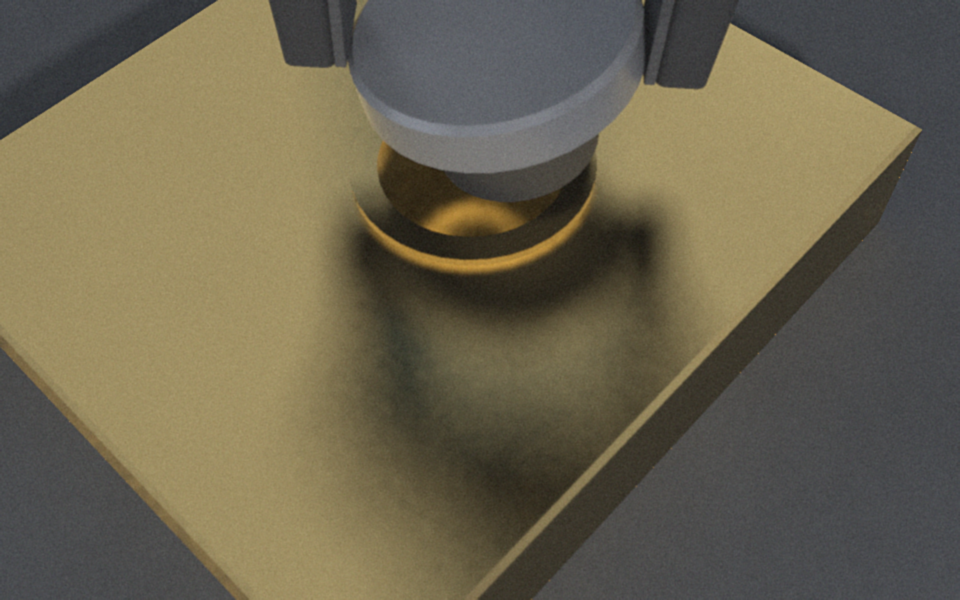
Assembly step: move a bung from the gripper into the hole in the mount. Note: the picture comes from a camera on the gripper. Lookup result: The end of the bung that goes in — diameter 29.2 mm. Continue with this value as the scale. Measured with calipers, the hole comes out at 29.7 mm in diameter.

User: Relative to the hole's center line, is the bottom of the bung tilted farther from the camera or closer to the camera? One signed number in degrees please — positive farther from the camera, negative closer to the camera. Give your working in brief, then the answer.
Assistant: Bottom at (517, 138)
20 mm back along its center line: (495, 40)
If it were straight, that would be at (518, 40)
The difference has a component of 1.9 px farther from the camera
At about 5.02 px/mm, that's 1.9 / 5.02 = 0.4 mm
Its tail end leans asin(0.4 / 20) = 1° that way, so its bottom points closer to the camera
Answer: -1
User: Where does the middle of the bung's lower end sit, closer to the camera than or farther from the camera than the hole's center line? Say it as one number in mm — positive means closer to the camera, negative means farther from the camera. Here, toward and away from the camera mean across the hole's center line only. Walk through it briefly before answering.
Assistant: Bottom at (517, 138), hole at (472, 159)
Gap along the axis ≈ 2.1 mm
Pushed straight in, it lands at (517, 148)
Its miss has a component of 10.4 px farther from the camera
Scale that way ≈ 4.87 px/mm
Offset = 10.4 / 4.87 = 2.1 mm
Answer: -2.1
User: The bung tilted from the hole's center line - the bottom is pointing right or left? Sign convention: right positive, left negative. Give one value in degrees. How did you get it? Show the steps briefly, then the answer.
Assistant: Bottom at (517, 138)
20 mm back along its center line: (495, 40)
If it were straight, that would be at (518, 40)
The difference has a component of 22.5 px left
At about 7.24 px/mm, that's 22.5 / 7.24 = 3.1 mm
Its tail end leans asin(3.1 / 20) = 9° that way, so its bottom points right
Answer: 9
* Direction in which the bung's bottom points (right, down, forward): [0.19, 0.56, 0.81]
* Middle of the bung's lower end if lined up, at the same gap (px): (472, 150)
